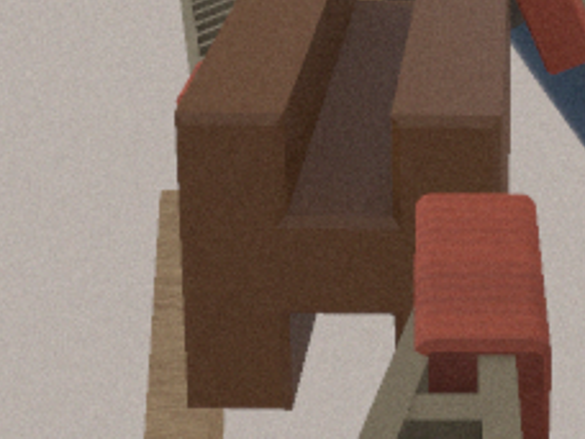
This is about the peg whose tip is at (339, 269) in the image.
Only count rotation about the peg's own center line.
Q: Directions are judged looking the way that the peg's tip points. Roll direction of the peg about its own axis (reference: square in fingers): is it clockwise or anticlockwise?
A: anticlockwise
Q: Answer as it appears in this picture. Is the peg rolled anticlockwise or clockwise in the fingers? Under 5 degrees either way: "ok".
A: clockwise
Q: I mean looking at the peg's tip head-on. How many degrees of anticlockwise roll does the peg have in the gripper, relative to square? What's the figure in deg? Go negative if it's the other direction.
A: -23
